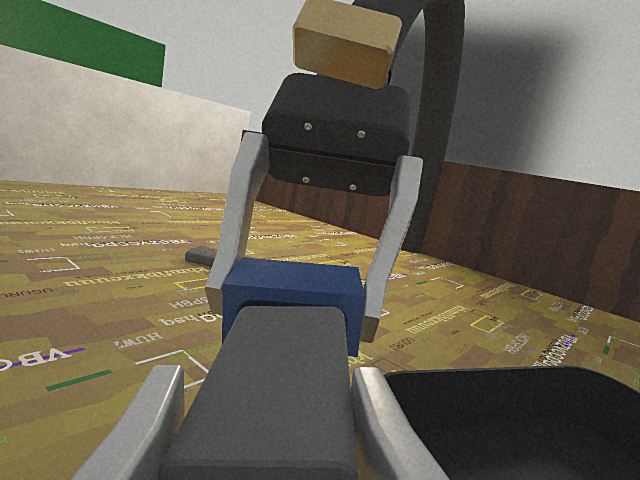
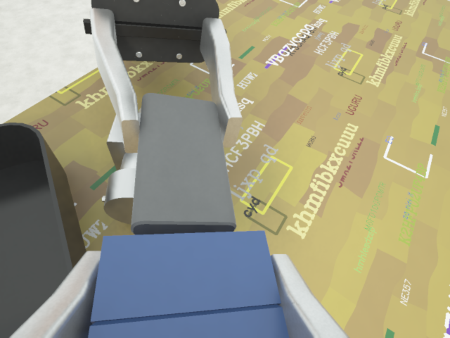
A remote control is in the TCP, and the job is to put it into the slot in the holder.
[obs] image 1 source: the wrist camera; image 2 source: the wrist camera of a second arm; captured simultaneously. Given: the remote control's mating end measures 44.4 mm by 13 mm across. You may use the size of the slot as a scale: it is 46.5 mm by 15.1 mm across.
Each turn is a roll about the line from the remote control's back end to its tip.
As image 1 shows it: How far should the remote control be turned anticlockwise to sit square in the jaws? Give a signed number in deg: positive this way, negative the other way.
-4.7
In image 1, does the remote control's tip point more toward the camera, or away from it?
away
